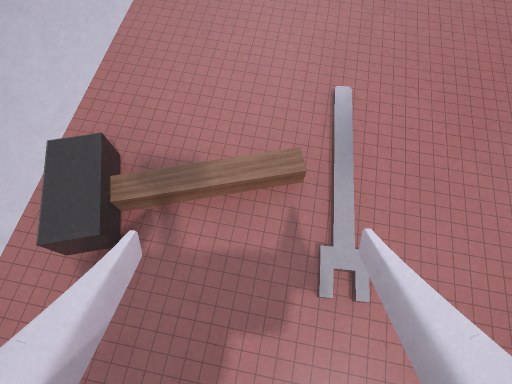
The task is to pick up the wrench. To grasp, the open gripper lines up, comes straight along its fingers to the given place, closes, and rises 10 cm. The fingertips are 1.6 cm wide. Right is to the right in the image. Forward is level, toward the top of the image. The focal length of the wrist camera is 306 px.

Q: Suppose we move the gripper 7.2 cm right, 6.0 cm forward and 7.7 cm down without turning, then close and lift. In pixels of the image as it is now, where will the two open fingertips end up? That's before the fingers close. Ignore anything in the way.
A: (274, 191) and (410, 190)

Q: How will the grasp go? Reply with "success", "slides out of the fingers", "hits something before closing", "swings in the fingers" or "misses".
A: success

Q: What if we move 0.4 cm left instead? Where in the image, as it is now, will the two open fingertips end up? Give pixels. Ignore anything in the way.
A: (131, 242) and (352, 240)

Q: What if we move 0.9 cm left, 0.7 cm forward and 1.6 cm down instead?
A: (136, 236) and (334, 234)
